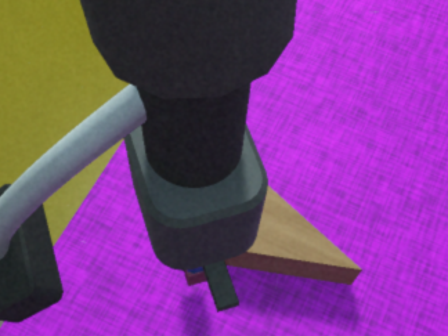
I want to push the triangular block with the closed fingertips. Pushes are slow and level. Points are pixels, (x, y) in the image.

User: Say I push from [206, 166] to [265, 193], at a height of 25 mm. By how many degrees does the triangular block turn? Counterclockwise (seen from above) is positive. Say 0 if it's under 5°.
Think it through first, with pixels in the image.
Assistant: In the image, it goes mostly right.
The center of mass is at [275, 238]. Projected to the push's height, it's at [277, 233].
The push's line passes above the center of mass.
Pushing right, above the center of mass, turns it clockwise.
Answer: -19
